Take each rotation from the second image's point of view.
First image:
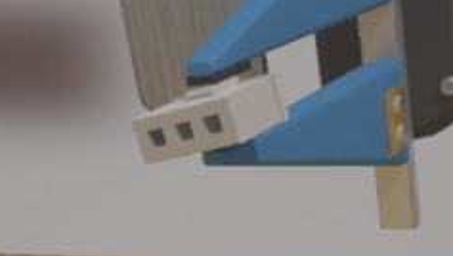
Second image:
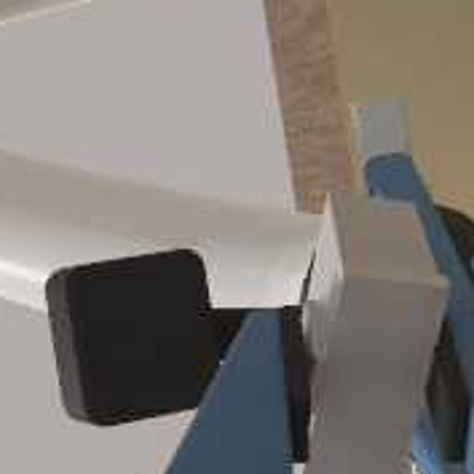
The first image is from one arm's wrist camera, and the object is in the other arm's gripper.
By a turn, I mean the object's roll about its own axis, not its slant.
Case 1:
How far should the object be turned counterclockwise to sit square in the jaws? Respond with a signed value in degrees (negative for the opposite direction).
8
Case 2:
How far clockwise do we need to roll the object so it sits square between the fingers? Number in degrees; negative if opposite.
-8
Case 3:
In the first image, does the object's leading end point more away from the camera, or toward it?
Toward
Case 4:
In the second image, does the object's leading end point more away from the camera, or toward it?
Away
